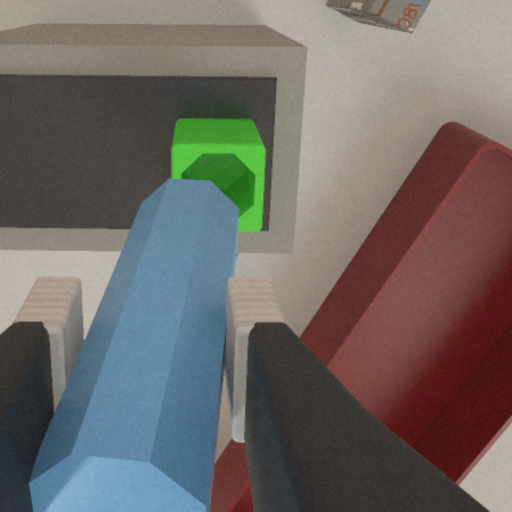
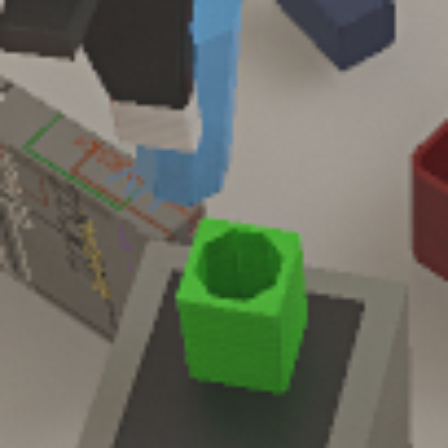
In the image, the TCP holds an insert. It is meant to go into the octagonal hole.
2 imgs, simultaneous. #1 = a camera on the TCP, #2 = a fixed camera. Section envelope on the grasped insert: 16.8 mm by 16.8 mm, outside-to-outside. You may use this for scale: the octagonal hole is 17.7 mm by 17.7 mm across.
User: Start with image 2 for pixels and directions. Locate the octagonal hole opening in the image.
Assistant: [239, 265]
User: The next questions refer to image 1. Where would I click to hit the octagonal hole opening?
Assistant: [217, 189]
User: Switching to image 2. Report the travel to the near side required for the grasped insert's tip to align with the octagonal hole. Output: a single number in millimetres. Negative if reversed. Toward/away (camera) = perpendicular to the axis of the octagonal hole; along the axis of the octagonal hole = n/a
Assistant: -3.4
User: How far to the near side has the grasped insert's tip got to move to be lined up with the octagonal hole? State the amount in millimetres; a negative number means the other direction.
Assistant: -3.4
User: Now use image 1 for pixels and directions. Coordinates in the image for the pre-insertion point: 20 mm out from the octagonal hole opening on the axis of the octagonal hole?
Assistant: [220, 218]
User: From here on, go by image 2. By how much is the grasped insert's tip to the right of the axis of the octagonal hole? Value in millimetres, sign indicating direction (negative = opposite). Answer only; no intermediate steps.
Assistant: -8.2
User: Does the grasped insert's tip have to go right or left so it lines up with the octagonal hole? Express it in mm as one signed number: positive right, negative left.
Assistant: 8.2
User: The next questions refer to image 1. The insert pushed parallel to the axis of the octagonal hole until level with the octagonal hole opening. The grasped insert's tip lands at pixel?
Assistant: [191, 163]
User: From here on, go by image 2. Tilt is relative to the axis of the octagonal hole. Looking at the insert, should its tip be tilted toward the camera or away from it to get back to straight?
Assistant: toward
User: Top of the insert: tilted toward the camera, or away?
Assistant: Toward
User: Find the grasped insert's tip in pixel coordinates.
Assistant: [183, 166]
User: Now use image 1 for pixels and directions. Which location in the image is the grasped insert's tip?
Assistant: [189, 223]
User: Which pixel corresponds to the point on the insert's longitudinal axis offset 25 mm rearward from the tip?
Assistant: [167, 310]
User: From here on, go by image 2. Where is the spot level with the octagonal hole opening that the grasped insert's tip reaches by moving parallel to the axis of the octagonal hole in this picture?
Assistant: [201, 283]
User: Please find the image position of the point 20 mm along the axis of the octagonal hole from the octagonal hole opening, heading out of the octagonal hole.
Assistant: [231, 207]
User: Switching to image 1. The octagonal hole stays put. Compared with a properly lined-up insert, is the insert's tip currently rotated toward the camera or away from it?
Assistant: The tip is rotated 8° toward the camera.
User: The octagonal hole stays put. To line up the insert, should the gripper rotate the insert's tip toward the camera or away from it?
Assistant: Rotate the tip 8° away from the camera.
